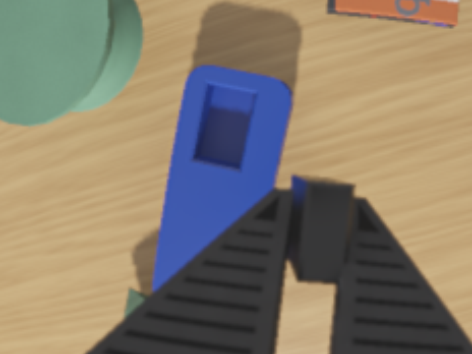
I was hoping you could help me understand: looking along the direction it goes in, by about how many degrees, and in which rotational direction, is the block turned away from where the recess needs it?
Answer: 7° counterclockwise

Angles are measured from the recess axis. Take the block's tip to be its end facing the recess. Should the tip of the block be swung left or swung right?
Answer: It should be swung right.

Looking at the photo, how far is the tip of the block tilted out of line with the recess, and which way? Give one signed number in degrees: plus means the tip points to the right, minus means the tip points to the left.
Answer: -9°

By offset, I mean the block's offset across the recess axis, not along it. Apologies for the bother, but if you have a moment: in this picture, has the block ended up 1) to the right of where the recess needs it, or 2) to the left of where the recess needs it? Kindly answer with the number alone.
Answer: 1

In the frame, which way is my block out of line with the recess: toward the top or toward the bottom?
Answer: bottom

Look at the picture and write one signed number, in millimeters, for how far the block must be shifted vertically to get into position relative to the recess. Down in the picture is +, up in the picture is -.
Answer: -17.3 mm

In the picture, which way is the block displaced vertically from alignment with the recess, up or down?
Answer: Down

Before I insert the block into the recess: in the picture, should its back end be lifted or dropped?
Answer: Dropped

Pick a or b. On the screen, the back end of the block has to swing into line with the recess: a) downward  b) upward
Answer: a
